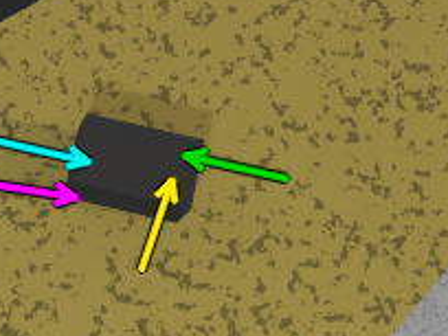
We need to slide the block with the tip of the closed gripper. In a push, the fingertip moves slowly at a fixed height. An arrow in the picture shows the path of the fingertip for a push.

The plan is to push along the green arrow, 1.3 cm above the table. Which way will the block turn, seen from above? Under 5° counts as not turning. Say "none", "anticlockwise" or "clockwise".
anticlockwise
